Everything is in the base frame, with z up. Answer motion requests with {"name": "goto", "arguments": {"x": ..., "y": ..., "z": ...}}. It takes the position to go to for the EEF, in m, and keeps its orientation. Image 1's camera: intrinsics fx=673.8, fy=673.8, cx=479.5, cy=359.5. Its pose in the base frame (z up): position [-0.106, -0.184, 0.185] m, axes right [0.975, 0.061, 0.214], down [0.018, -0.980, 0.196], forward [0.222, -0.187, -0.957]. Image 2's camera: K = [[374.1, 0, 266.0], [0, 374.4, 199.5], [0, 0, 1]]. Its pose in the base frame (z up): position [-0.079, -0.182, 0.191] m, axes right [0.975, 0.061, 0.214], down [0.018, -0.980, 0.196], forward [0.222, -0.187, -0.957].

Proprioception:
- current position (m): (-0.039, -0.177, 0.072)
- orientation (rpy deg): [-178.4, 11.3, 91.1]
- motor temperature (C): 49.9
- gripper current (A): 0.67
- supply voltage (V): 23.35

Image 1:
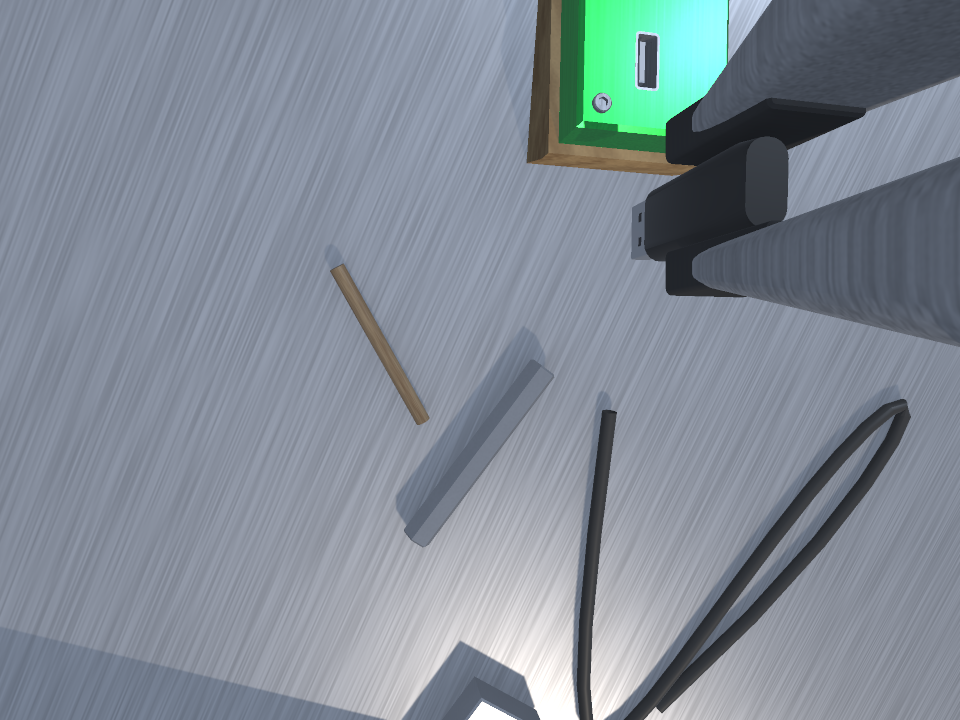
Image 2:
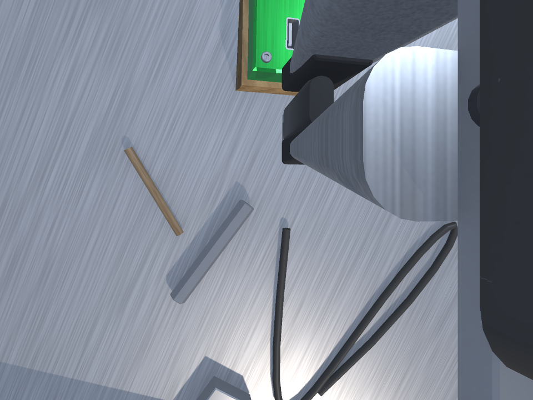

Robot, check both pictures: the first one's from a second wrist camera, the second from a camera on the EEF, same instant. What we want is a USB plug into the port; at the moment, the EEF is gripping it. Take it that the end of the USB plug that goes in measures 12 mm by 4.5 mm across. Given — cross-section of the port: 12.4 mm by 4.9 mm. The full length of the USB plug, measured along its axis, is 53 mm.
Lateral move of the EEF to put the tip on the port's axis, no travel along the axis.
{"name": "goto", "arguments": {"x": -0.036, "y": -0.136, "z": 0.064}}
